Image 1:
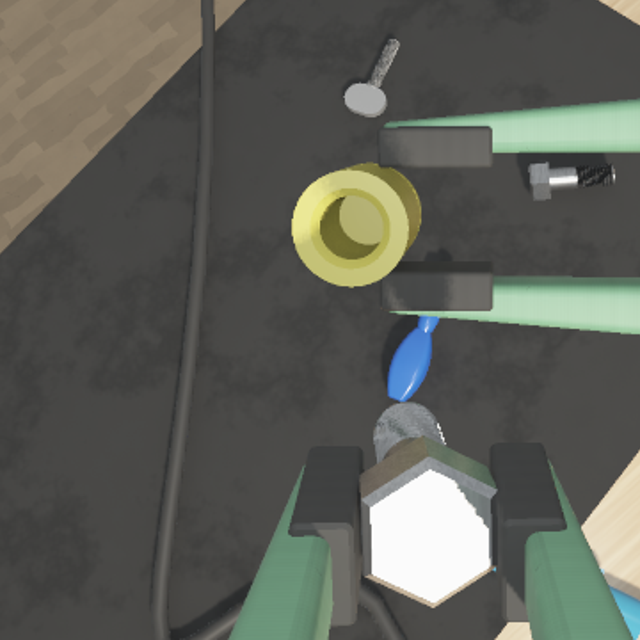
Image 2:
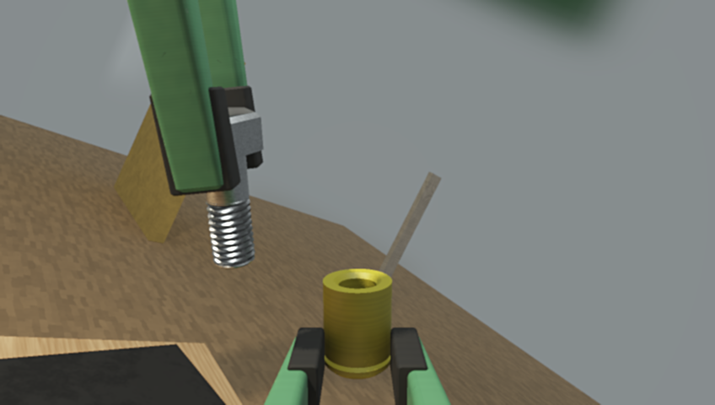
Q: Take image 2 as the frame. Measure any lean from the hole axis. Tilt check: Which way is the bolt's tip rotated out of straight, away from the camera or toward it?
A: The tip is rotated 11° away from the camera.

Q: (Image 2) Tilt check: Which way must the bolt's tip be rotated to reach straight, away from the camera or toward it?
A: The tip must be rotated 11° toward the camera.

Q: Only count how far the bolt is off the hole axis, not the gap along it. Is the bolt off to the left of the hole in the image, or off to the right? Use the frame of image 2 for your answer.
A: It's off to the left.

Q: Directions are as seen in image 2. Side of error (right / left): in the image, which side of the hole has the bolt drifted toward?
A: Left

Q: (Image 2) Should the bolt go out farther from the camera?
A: Yes

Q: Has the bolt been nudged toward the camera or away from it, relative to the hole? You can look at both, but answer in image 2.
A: Toward it

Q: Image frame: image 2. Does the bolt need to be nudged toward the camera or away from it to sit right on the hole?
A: Away from it
